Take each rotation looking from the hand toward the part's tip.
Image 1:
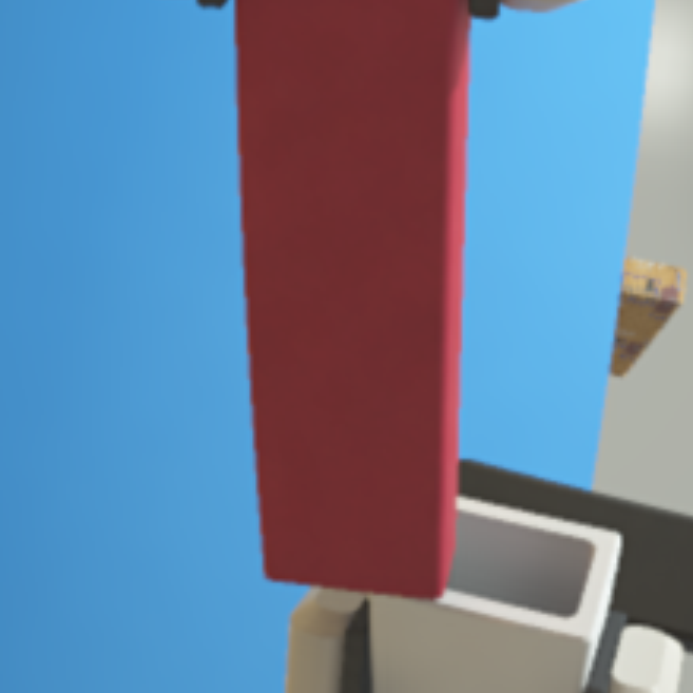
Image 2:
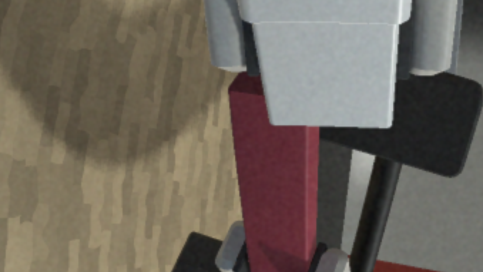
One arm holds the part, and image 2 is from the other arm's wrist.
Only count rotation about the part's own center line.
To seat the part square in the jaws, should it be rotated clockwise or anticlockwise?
Anticlockwise
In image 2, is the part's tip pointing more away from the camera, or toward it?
Toward
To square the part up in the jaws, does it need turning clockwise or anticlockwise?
Anticlockwise
